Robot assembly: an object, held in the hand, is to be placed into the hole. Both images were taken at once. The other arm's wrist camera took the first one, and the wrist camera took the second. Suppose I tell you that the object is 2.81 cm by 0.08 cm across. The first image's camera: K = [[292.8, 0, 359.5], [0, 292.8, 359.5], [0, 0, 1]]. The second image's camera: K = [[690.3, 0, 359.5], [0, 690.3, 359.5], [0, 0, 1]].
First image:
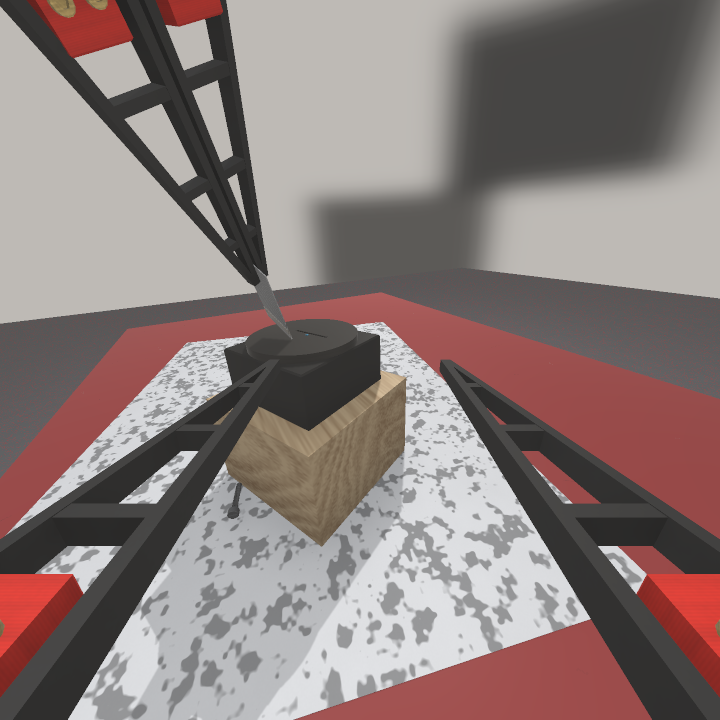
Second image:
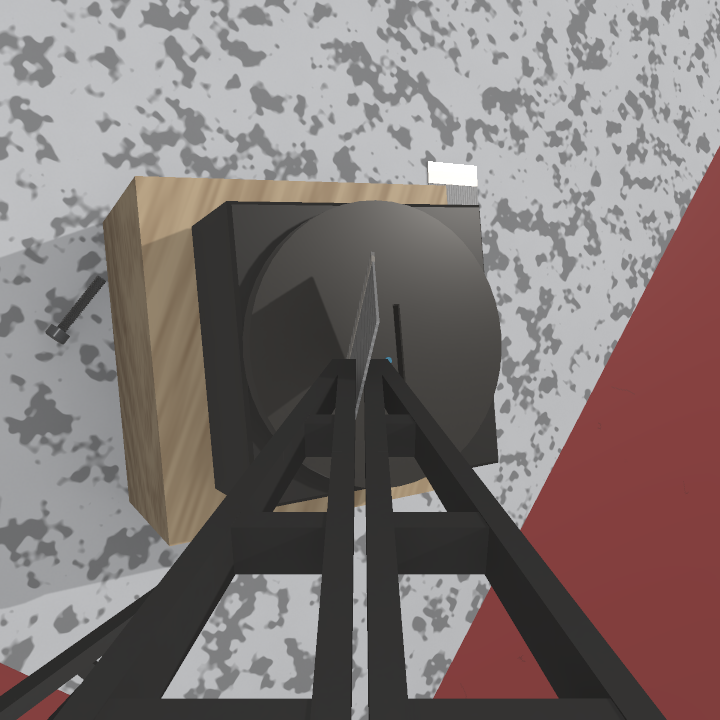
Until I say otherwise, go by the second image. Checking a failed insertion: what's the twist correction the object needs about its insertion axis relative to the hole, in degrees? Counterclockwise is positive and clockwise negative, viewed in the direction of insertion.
12°
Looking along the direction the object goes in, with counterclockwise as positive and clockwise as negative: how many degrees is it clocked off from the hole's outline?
-12°
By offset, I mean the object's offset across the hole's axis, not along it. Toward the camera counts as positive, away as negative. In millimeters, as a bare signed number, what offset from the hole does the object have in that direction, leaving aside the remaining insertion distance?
14.2
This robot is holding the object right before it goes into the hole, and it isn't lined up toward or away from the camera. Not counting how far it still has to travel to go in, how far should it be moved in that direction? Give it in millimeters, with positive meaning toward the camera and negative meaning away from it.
-14.2 mm
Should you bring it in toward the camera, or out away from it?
Out away from it
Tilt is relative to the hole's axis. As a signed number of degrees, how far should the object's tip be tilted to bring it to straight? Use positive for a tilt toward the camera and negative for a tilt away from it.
+29°
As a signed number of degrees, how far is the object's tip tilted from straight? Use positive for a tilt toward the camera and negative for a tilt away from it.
-29°
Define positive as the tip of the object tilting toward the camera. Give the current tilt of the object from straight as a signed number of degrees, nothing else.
-29
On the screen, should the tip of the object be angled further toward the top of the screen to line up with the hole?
No
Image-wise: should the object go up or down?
Down
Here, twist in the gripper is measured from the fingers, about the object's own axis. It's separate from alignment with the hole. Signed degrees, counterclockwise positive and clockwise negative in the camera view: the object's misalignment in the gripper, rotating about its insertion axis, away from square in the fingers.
-12°
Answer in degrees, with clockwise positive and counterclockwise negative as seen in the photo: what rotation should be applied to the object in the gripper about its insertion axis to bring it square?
-12°
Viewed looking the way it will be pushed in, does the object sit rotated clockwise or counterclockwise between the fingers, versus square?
clockwise
